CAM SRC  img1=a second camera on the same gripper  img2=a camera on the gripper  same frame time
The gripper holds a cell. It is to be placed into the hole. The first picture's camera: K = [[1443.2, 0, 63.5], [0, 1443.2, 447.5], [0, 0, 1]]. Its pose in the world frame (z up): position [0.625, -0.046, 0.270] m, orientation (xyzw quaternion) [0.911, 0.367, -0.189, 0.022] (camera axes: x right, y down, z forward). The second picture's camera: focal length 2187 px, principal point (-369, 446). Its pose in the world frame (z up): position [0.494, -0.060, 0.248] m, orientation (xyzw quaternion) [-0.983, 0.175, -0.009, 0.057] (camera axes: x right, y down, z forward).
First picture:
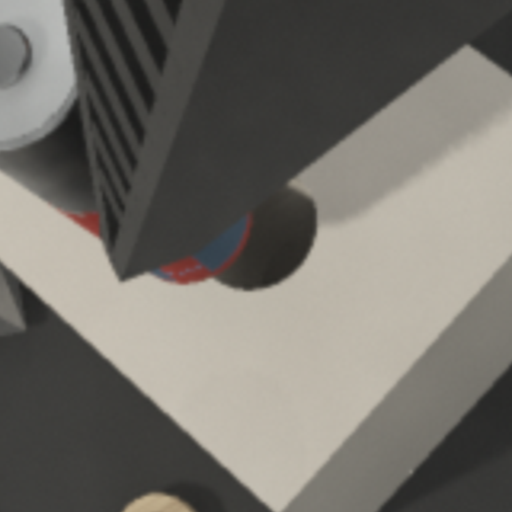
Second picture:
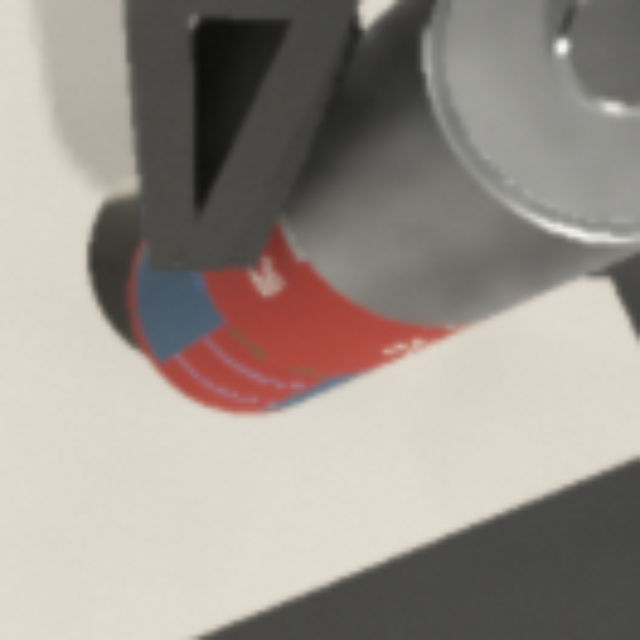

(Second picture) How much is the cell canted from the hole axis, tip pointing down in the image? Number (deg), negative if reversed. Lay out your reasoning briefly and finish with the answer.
Tip at (244, 299)
50 mm back along its center line: (494, 134)
If it were straight, that would be at (494, 134)
The difference has a component of 0.0 px down in the image
At about 17.7 px/mm, that's 0.0 / 17.7 = 0.0 mm
Its tail end leans asin(0.0 / 50) = 0° that way
=> 0

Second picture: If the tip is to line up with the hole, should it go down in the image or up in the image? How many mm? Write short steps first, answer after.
Tip at (244, 299), hole at (200, 260)
Gap along the axis ≈ 14.6 mm
Pushed straight in, it lands at (196, 330)
Its miss has a component of 70.5 px down in the image
Scale that way ≈ 11.63 px/mm
Offset = 70.5 / 11.63 = 6.1 mm
=> 6.1 mm up
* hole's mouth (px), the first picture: (253, 226)
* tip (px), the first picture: (188, 220)
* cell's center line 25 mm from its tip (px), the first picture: (132, 171)
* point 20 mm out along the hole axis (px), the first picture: (217, 191)
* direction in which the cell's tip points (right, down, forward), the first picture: [0.36, 0.10, 0.93]
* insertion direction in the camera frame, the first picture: [0.36, 0.10, 0.93]
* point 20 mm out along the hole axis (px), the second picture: (267, 207)
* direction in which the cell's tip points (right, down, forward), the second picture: [0.00, 0.12, 0.99]
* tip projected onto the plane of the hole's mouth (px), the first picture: (216, 244)
